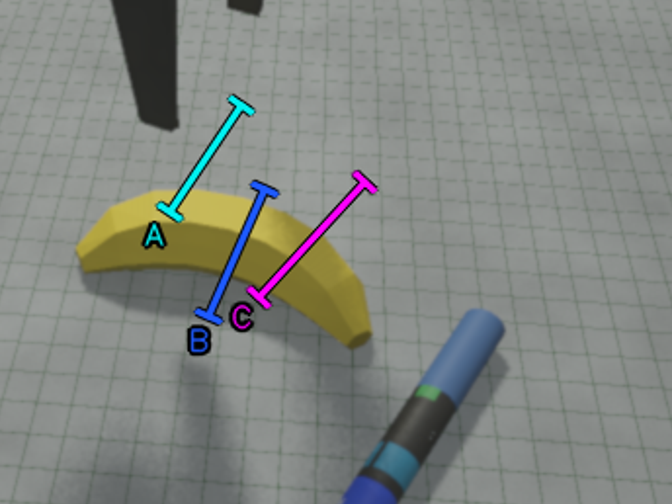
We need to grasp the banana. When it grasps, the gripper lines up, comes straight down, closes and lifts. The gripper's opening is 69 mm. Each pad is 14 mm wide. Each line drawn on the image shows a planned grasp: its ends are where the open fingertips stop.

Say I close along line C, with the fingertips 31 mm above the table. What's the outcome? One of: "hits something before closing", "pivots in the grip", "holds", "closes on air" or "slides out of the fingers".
closes on air
